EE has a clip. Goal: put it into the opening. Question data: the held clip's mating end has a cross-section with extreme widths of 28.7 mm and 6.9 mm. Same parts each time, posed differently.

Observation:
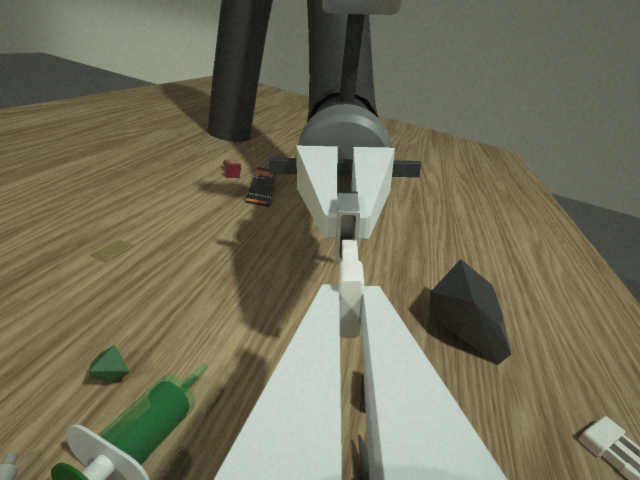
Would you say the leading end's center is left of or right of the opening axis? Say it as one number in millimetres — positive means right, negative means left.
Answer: 0
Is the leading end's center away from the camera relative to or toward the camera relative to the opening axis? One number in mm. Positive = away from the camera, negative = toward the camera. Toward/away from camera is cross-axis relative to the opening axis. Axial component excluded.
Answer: 0
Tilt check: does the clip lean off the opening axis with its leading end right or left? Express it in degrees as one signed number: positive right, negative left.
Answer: 0
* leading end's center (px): (348, 262)
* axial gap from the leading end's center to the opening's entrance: 22 mm

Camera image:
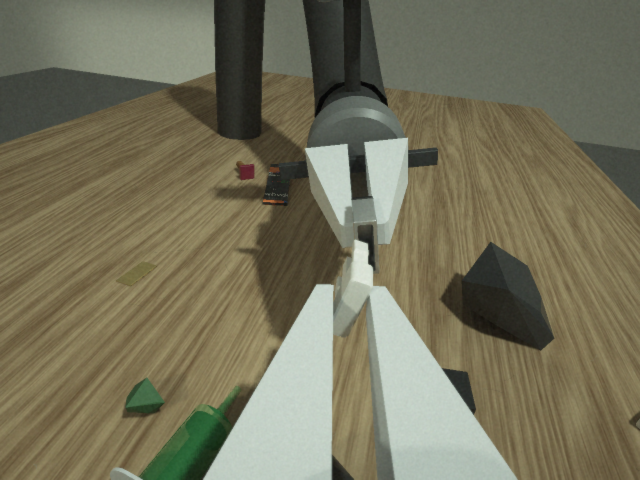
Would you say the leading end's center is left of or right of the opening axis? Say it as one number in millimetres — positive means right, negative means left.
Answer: -8
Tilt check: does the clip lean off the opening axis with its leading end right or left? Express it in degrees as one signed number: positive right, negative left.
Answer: 3
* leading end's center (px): (351, 262)
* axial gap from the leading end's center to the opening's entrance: 11 mm
